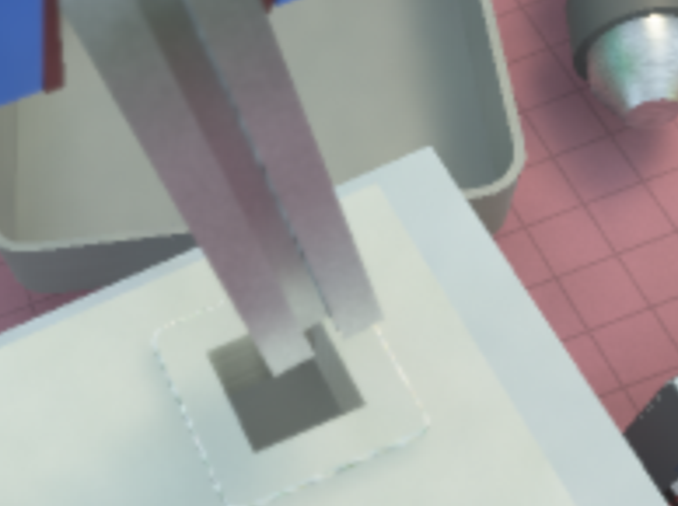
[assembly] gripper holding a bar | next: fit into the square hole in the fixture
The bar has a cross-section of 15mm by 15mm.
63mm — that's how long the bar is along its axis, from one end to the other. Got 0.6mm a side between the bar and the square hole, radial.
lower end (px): (304, 306)
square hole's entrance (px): (284, 377)
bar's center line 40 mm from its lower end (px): (195, 80)
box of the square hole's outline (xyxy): [205, 305, 366, 453]
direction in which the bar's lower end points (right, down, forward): [0.42, 0.53, 0.74]
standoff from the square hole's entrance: 11 mm
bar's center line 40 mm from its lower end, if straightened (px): (296, 123)
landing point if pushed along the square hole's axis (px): (306, 340)
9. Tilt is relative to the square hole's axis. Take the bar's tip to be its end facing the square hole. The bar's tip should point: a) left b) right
a
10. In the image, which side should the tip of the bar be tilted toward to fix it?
Left
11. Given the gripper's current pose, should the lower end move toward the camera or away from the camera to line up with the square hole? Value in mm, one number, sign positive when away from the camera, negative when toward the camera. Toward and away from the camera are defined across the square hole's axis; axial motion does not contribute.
-5
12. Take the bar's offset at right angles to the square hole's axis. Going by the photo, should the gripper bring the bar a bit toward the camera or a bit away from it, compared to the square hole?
A bit toward the camera, 5 mm.
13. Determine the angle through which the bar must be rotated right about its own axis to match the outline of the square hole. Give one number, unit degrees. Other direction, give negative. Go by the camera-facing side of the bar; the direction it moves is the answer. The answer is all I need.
0
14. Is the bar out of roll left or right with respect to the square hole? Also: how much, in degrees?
0°
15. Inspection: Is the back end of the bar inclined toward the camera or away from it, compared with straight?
The back end is inclined 11° away from the camera.
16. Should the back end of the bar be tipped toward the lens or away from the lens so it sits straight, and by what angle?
Toward the lens, 11°
